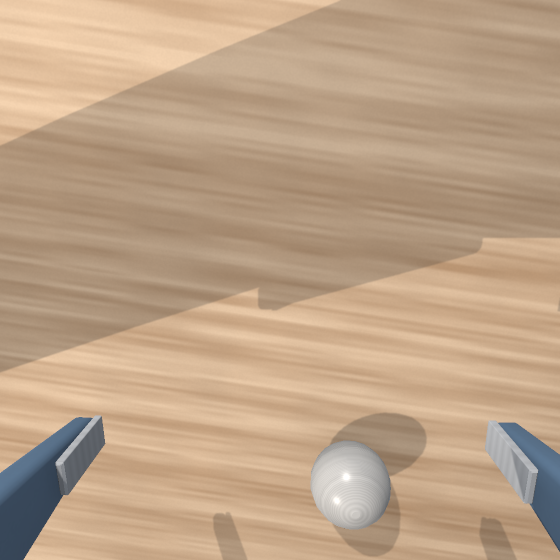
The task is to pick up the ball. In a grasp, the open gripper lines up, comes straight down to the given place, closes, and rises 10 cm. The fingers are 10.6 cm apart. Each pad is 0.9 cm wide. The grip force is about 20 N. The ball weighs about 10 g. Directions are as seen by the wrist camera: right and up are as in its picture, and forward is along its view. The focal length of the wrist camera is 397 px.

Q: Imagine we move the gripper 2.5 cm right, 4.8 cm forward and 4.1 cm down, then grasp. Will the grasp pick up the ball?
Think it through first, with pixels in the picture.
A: Open fingertips: (219, 484) and (486, 489)
Their height above the table: 1.8 cm
Way in: clear.
The fingers overlap it by 1.4 cm from their tips.
Width at the pads: 3.0 cm
Once gripped, the pads press on it about 10° from head-on.
Weight: about 10 g
Center of mass: (349, 483), 0.0 cm horizontally from the middle of where it's gripped
The pads can hold that.
Answer: Yes.
